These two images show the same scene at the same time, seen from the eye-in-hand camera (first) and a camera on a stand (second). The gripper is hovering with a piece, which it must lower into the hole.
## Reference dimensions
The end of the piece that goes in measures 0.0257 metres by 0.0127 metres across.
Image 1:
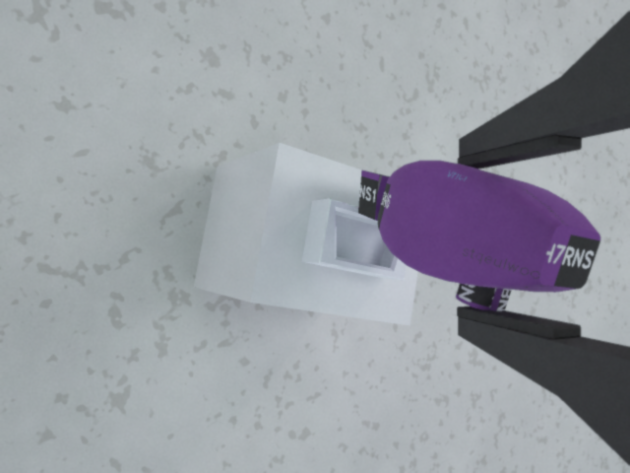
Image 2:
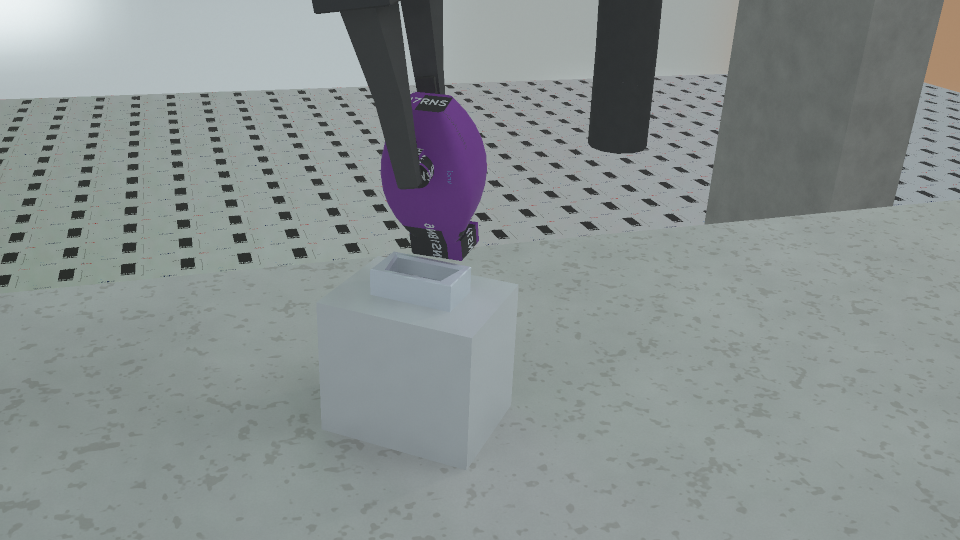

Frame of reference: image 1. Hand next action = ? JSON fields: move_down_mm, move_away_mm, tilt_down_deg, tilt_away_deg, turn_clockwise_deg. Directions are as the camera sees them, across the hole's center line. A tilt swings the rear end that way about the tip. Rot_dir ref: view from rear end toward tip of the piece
{"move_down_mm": 13.1, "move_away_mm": -6.1, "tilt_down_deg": -15, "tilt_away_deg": 4, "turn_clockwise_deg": 4}

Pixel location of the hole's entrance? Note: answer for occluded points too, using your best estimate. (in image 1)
(369,241)

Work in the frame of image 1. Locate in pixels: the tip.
(388,197)

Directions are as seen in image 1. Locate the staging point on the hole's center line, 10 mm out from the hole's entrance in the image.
(390,241)

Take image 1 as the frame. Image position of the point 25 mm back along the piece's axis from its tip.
(443,215)

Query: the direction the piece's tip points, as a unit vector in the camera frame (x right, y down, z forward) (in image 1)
[-0.45, -0.26, 0.85]

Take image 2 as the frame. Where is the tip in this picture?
(442,248)

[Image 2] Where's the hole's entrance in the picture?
(421,267)

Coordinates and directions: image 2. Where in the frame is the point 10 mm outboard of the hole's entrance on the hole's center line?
(421,243)

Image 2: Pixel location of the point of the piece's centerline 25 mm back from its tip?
(437,194)

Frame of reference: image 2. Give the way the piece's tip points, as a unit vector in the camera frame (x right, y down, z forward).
[0.06, 0.77, 0.63]

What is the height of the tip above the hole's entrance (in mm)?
3.2

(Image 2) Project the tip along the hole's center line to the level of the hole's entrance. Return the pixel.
(442,255)

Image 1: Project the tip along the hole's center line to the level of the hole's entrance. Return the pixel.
(382,198)
